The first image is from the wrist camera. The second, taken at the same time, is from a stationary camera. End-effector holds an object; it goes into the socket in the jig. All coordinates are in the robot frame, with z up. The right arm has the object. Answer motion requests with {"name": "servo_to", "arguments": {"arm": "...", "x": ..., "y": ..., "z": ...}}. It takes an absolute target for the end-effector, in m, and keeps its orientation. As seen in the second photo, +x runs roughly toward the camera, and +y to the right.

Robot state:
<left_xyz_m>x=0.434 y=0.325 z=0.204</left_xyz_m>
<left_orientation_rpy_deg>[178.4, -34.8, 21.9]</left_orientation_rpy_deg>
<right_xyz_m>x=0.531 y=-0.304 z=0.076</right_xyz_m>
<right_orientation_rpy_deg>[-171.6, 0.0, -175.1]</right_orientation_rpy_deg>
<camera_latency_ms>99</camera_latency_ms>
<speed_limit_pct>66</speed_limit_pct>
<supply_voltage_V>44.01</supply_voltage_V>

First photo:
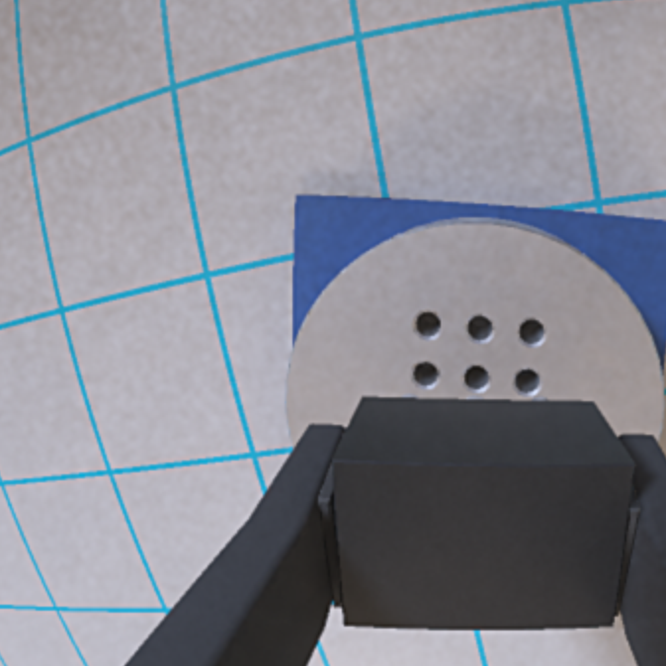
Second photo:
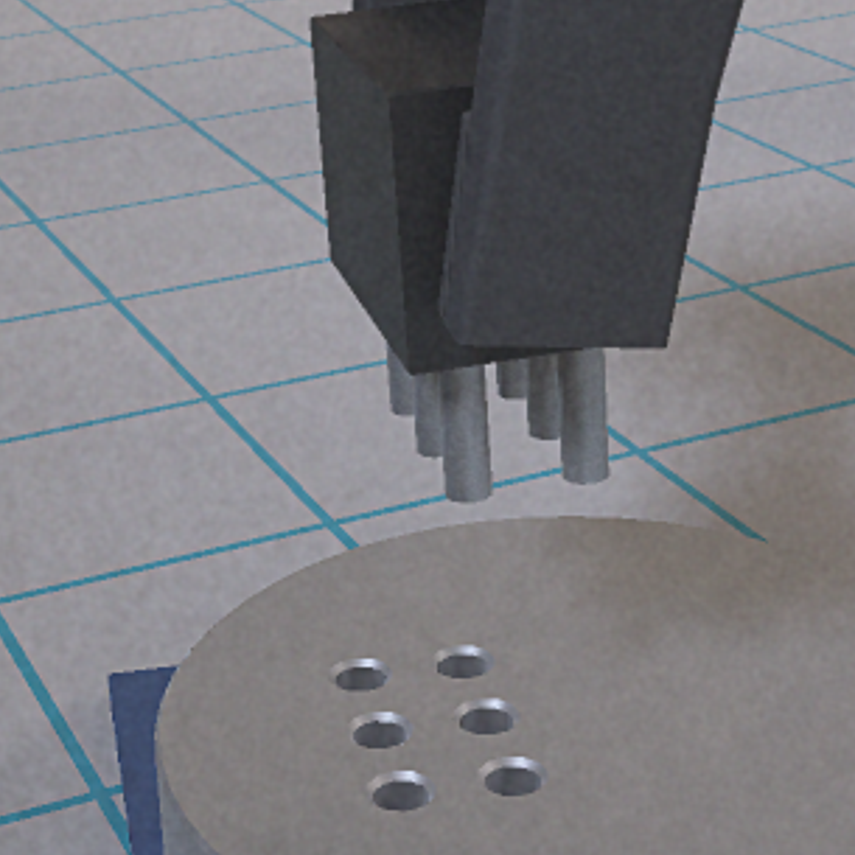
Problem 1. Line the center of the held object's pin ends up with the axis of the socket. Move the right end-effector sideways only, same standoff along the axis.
{"name": "servo_to", "arguments": {"arm": "right", "x": 0.532, "y": -0.311, "z": 0.076}}
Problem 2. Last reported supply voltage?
44.01 V
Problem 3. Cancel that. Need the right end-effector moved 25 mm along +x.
{"name": "servo_to", "arguments": {"arm": "right", "x": 0.556, "y": -0.304, "z": 0.076}}
